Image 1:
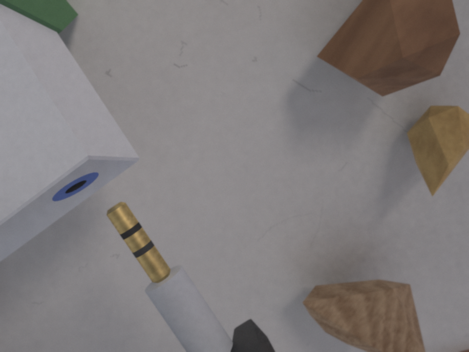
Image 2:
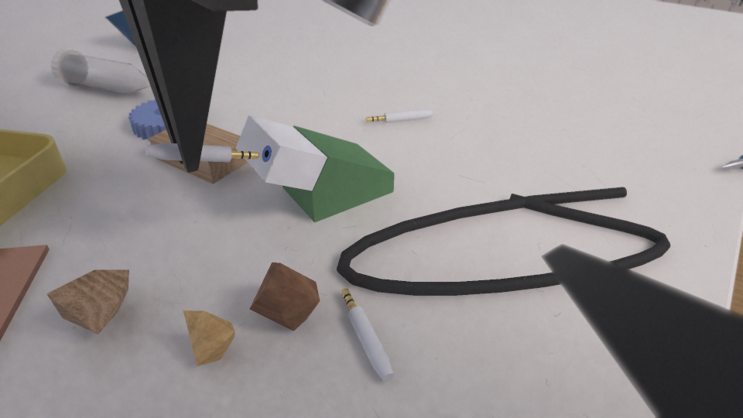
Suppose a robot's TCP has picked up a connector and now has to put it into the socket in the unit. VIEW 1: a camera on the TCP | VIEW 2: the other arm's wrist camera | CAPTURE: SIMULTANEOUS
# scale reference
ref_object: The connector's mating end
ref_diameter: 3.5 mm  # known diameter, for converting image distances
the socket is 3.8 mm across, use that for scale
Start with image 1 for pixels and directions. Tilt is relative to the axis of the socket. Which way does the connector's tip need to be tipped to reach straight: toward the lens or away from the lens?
Away from the lens, by 12°.
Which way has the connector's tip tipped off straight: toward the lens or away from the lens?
Toward the lens, by 12°.
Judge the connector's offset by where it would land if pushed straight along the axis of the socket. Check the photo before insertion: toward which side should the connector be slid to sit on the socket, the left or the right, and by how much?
The left, 3.3 mm
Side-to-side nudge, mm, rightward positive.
-3.3 mm
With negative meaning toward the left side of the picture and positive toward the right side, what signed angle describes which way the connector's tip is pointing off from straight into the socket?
-2°
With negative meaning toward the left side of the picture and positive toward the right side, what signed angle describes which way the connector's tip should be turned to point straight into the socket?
+2°
